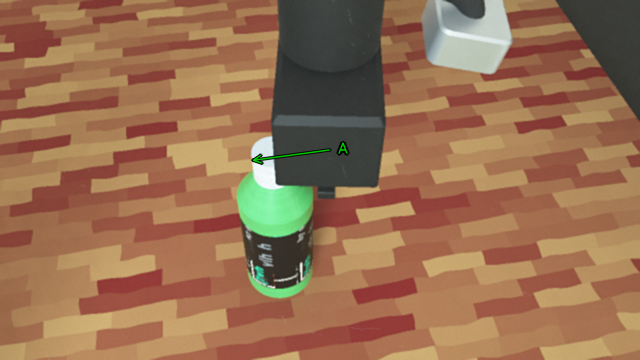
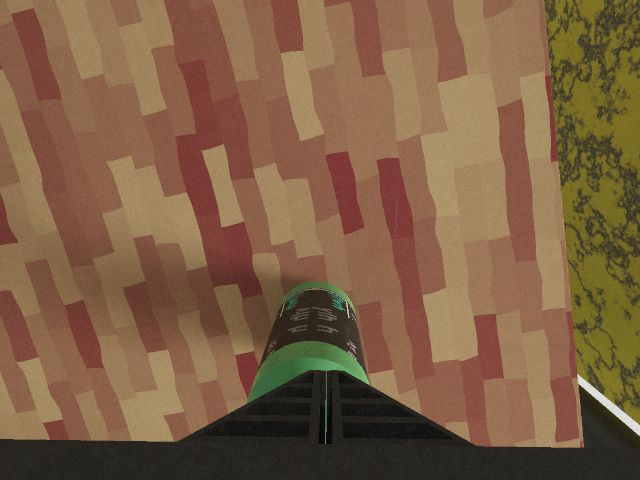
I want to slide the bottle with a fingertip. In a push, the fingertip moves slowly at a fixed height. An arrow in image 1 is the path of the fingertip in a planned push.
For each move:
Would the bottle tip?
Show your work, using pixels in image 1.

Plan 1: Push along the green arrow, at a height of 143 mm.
Center of mass: (277, 226)
Path: (329, 149) to (253, 160)
The push is 143 mm up, and the edge of the base is 28 mm past the center of mass.
Tipping takes table friction over about 0.2, and most tables have more.
Answer: Yes.
